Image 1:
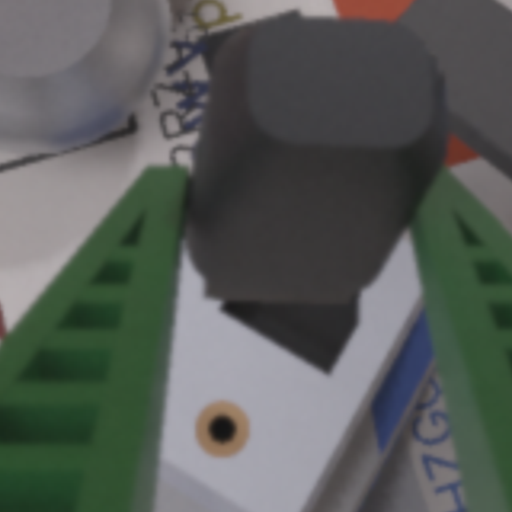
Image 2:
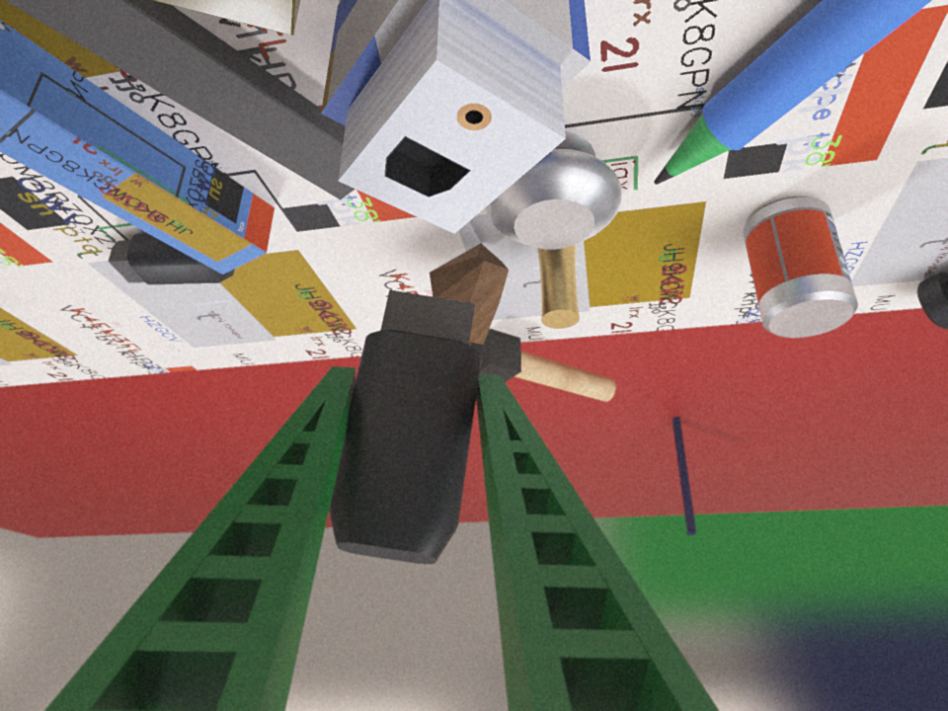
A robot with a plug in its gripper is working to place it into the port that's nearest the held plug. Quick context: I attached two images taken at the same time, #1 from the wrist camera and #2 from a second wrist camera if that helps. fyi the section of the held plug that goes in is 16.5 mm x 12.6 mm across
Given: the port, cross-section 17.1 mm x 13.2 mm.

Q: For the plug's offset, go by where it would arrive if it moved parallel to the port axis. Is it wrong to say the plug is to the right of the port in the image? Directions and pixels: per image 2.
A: No
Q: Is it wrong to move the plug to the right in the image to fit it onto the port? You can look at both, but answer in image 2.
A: Yes
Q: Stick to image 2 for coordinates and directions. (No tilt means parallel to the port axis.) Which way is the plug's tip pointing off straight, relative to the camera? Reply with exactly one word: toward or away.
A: toward
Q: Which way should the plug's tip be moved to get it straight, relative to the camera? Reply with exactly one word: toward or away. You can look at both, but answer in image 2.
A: away
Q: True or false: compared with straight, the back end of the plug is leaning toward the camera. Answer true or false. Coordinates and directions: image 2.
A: false
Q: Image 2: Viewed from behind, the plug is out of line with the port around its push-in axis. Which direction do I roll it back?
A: Clockwise
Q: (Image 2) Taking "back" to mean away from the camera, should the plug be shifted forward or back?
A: back
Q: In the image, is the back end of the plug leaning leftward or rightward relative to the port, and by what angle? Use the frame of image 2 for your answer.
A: Leftward, 7°
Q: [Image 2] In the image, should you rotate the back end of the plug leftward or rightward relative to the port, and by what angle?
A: Rightward, 7°
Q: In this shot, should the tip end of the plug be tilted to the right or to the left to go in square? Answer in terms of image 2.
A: It should be tilted to the left.
